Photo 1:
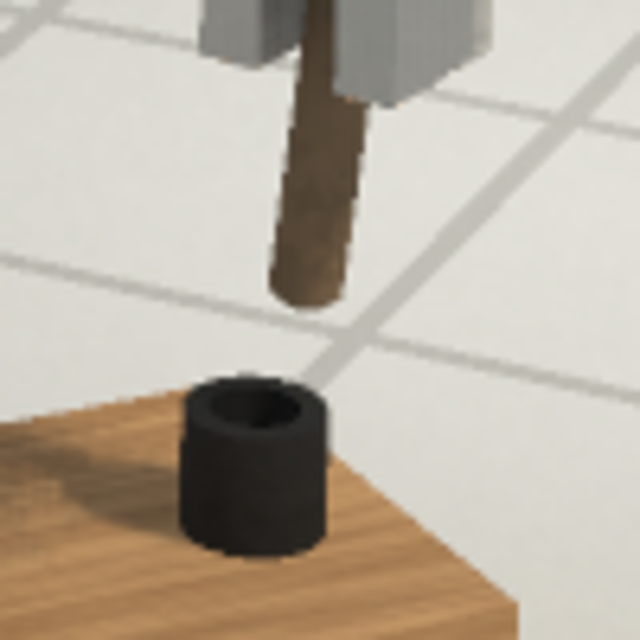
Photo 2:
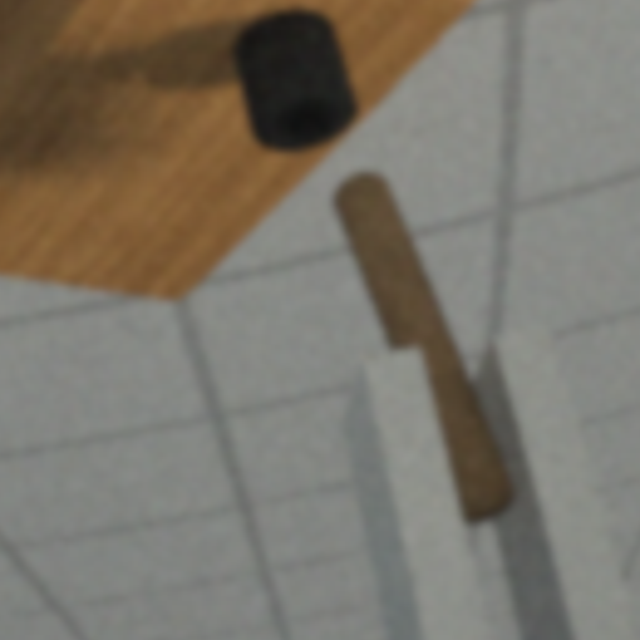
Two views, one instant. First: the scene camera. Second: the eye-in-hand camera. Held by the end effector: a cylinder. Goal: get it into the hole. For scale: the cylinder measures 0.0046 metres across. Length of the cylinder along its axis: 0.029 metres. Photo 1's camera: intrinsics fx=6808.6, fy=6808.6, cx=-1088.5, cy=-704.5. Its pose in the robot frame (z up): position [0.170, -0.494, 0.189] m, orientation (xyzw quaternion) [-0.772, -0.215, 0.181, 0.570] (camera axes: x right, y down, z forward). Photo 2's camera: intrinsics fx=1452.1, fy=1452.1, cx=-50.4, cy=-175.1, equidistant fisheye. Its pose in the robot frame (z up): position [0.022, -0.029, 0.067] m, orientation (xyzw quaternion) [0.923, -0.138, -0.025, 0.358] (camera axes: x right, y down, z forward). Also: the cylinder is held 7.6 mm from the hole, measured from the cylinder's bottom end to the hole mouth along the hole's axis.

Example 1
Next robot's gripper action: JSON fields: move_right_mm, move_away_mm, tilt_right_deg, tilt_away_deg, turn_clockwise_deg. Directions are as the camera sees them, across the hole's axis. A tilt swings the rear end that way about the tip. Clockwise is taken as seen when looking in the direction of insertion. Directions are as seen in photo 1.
{"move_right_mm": -2.8, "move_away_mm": 0.1, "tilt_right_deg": -6, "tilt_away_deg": 4, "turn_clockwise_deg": 0}
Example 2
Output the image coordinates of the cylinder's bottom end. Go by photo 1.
x=303, y=299
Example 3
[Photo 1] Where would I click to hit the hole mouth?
x=255, y=407
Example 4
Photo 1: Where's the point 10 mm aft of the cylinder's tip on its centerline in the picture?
x=324, y=156
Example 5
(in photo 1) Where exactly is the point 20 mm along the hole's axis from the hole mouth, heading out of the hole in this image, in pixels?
x=262, y=110
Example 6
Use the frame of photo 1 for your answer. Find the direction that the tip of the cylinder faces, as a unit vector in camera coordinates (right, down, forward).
[-0.05, 0.93, 0.37]
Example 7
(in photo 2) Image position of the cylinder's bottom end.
x=356, y=183
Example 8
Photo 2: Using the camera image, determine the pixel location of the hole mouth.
x=304, y=120
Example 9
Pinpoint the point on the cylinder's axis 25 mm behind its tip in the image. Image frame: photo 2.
x=470, y=469
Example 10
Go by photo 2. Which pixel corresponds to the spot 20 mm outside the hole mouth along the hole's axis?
x=358, y=336
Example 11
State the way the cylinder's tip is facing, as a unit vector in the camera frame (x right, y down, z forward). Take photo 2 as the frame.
[-0.17, -0.66, 0.74]
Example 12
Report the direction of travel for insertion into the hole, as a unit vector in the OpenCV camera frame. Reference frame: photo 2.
[-0.05, -0.67, 0.74]
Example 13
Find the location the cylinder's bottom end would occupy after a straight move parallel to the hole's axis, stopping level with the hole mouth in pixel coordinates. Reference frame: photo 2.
x=335, y=106
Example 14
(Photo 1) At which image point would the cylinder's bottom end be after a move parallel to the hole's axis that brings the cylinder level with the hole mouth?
x=300, y=410
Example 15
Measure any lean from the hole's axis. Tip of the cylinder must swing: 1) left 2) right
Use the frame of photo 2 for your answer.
2
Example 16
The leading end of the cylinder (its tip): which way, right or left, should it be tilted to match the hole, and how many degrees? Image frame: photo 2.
Right, 7°
